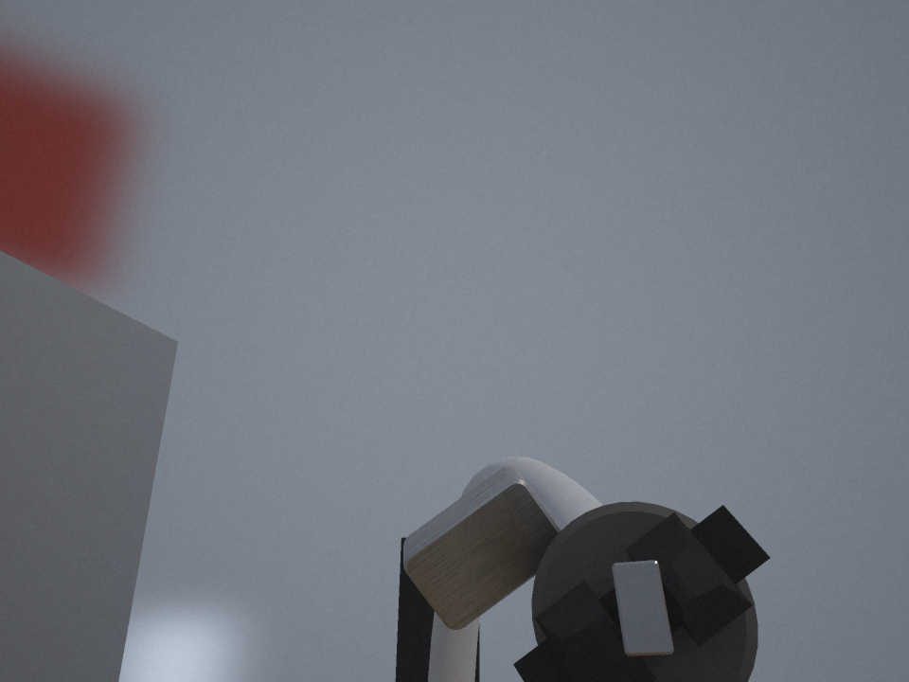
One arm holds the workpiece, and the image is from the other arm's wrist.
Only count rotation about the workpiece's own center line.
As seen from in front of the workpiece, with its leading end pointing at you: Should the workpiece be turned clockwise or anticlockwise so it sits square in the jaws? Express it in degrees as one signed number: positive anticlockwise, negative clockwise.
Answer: +31
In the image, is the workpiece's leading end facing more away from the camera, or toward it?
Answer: Toward
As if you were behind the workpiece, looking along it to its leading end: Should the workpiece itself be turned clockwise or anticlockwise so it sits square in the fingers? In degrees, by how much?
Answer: 31° clockwise
